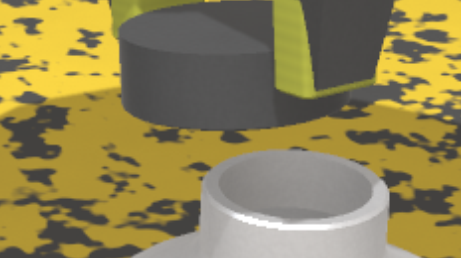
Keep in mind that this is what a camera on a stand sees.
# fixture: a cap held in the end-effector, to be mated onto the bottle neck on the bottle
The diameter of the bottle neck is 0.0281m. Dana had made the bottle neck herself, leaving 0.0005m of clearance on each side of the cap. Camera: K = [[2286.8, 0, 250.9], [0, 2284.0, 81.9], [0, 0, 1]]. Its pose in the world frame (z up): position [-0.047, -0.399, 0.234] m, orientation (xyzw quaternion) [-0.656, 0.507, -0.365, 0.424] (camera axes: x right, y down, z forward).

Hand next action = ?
Swing the cap's upper end 5° to the right and 7° nearer to the camera, pivoting on its leading end. Shift the cap 9.4 mm to the right. Then slide it straight on.
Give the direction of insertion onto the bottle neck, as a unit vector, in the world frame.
[0.00, 0.00, -1.00]
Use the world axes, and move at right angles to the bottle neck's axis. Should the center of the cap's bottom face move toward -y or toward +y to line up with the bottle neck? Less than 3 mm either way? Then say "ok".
-y
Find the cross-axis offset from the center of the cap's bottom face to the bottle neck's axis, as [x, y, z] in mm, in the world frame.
[2.1, -9.2, 0.0]
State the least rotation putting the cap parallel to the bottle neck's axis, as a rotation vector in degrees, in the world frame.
[6, -6, 0]
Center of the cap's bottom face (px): [236, 99]
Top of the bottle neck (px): [295, 186]
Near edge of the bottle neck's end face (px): [294, 224]
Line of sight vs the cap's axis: 75°
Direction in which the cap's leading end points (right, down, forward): [0.03, 0.97, 0.26]
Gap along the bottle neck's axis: 13.5 mm
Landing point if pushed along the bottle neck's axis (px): [232, 183]
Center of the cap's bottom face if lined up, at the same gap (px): [301, 102]
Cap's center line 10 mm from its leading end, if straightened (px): [240, 35]
